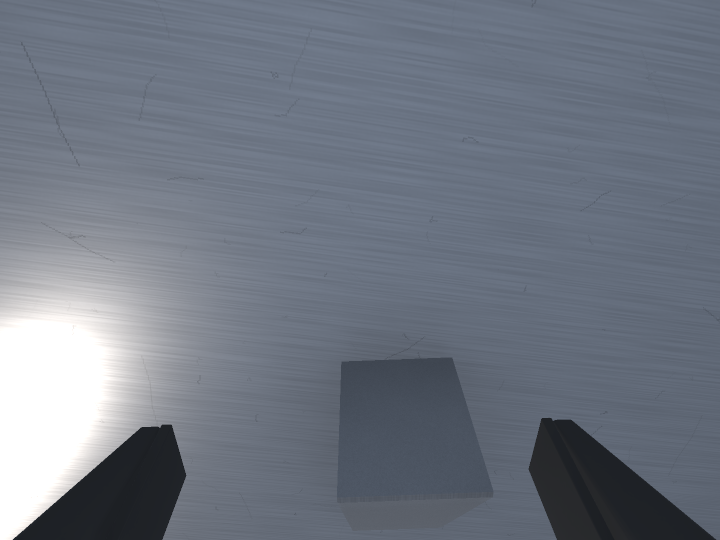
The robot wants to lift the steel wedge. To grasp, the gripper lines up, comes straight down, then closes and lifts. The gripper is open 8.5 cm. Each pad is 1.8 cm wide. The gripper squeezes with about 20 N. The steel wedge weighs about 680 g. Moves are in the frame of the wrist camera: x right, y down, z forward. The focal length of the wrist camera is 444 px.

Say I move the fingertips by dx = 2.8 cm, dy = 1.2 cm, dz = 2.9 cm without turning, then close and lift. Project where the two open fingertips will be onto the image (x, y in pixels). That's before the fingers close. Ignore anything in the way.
[309, 450] and [587, 445]

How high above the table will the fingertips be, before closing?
2.3 cm

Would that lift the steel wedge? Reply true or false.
true
